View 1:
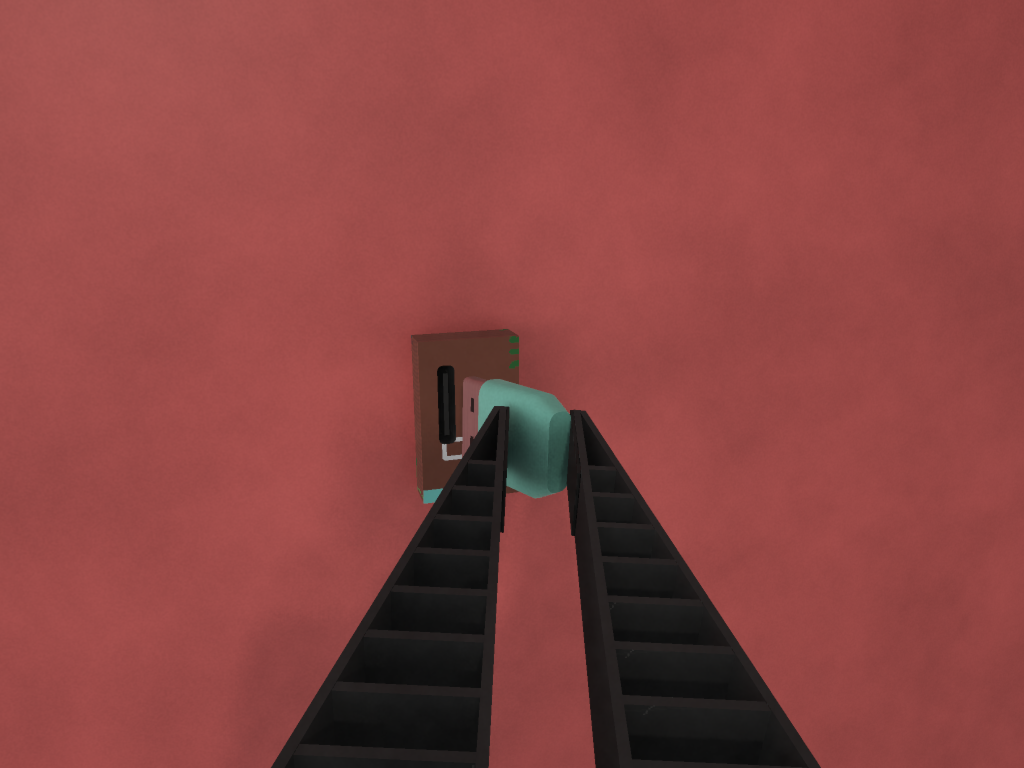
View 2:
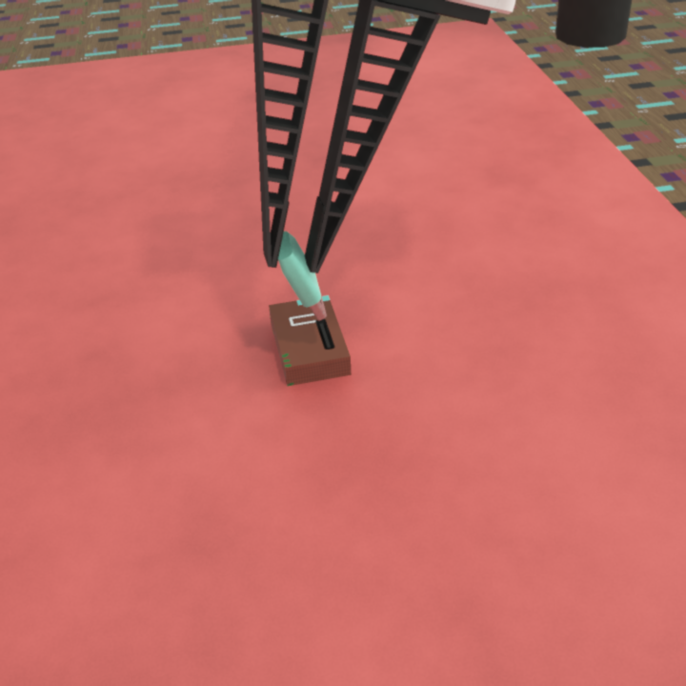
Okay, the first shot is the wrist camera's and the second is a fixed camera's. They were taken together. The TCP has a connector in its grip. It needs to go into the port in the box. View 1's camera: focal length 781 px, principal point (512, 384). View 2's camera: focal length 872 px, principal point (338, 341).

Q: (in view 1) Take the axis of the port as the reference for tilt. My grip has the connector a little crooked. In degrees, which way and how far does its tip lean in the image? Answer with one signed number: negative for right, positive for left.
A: 21.6°
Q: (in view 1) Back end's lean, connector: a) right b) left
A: a
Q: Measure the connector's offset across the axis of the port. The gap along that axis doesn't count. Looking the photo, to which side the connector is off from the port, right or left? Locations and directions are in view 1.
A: Right
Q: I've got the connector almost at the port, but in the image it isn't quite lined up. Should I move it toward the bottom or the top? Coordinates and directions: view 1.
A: bottom
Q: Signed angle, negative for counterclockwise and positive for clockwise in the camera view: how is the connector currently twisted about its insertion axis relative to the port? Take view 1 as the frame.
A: 3.0°
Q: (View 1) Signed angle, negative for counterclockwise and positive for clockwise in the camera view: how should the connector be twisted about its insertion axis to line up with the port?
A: -3.0°
